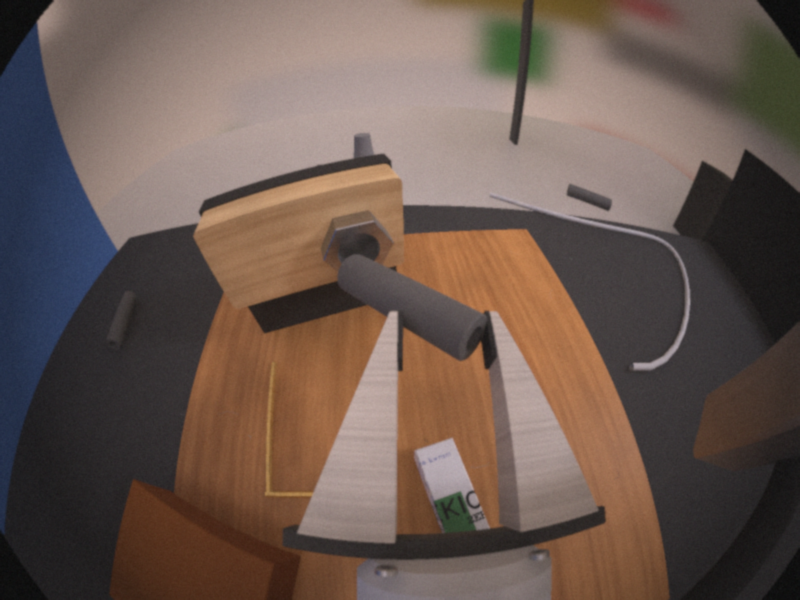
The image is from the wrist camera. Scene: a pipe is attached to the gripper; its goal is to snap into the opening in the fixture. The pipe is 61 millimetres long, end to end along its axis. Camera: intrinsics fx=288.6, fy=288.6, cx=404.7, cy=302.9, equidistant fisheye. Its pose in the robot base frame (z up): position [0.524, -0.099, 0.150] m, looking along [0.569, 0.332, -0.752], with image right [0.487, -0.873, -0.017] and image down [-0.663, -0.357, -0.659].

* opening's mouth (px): [359, 251]
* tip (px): [353, 272]
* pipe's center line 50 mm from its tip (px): [445, 323]
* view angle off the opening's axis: 38 degrees
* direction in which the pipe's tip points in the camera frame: [-0.73, -0.40, 0.56]
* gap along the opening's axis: 8.8 mm
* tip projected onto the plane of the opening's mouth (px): [349, 260]
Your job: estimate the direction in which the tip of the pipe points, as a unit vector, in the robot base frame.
[0.23, 0.96, -0.14]
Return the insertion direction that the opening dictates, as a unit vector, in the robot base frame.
[0.66, 0.75, 0.00]
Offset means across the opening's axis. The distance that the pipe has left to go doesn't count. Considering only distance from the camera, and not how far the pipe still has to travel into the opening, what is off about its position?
It is too far from the camera
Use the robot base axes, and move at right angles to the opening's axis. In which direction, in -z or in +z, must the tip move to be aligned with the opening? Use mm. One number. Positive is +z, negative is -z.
+3.7
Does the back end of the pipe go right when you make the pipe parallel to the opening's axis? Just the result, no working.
no
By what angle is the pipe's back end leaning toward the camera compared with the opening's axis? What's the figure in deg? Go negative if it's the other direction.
+5
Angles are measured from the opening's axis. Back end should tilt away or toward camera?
away
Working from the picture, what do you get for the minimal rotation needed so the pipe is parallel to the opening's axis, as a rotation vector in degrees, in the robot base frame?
[6, -6, -28]
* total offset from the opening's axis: 6.5 mm
